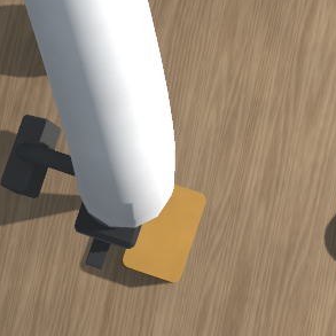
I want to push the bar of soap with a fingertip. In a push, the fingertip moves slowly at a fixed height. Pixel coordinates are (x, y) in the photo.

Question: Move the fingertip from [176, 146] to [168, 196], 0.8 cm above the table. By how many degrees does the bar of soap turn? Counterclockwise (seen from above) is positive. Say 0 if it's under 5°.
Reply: 0
